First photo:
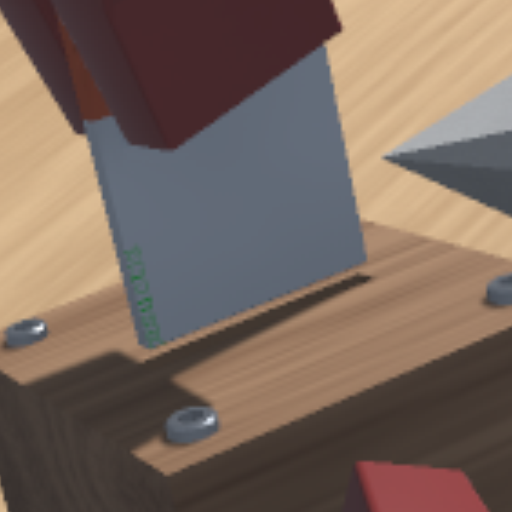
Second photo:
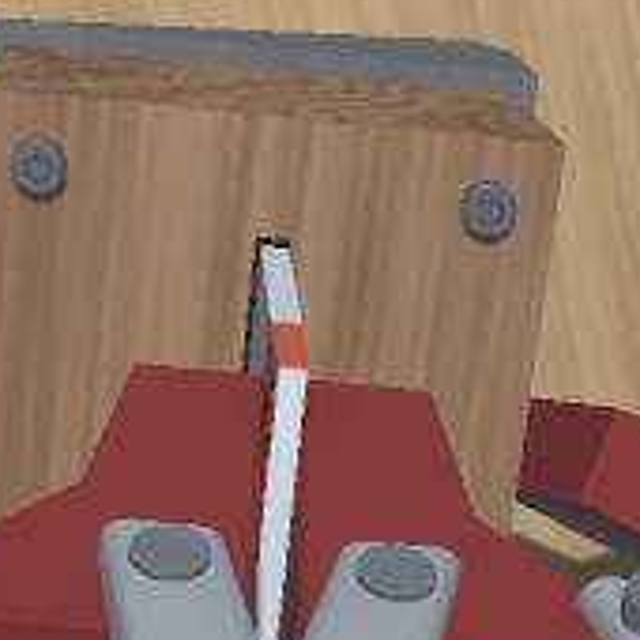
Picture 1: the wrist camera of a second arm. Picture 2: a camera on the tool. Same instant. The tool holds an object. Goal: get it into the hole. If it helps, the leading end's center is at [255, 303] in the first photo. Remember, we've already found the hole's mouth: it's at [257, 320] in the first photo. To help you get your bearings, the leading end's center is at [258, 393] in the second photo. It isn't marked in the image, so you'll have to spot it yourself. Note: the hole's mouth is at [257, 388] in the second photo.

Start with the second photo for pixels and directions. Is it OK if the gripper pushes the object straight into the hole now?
Yes. It's lined up and straight, so guide it straight in.
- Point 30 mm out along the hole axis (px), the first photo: [189, 7]
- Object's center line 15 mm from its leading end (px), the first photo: [221, 151]
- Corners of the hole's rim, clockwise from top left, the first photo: [136, 363], [358, 273], [375, 278], [150, 371]
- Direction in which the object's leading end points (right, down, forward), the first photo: [0.25, 0.91, 0.34]
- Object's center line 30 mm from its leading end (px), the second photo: [272, 535]
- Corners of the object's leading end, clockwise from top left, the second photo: [261, 245], [287, 248], [256, 535], [230, 533]
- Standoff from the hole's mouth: 1.7 mm
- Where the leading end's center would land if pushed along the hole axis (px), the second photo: [258, 386]
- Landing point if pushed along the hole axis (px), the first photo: [259, 320]
